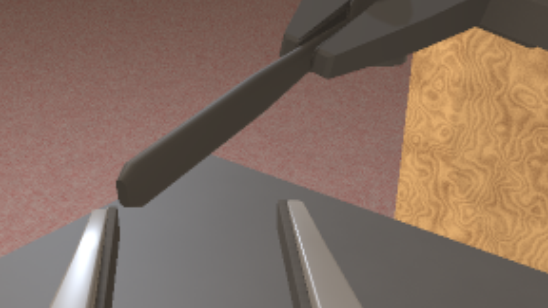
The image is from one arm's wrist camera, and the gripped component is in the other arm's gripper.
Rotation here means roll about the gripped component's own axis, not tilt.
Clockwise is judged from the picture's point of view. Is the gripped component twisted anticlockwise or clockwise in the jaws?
anticlockwise

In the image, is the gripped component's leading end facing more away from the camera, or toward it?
toward

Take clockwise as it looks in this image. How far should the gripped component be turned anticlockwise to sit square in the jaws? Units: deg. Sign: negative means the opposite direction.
-16
